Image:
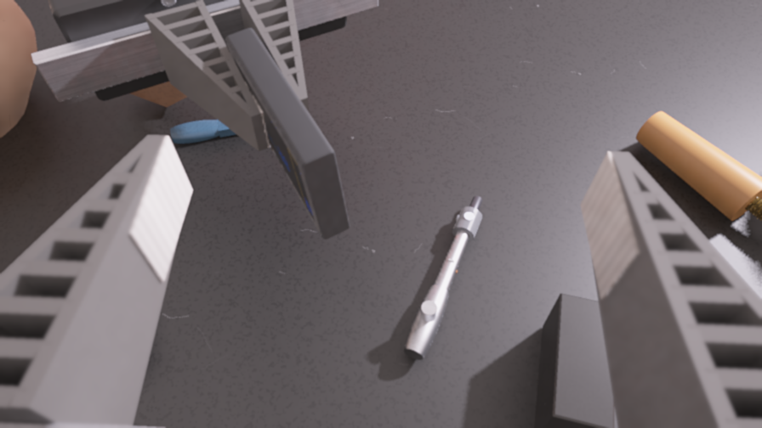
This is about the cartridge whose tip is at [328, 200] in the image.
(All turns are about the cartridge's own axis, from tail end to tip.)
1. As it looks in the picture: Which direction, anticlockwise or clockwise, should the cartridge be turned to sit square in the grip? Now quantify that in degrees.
5° clockwise

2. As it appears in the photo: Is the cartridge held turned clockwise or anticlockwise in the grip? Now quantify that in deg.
5° anticlockwise

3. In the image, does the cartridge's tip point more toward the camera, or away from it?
toward

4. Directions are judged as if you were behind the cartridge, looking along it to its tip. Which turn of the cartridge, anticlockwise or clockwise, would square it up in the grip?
anticlockwise
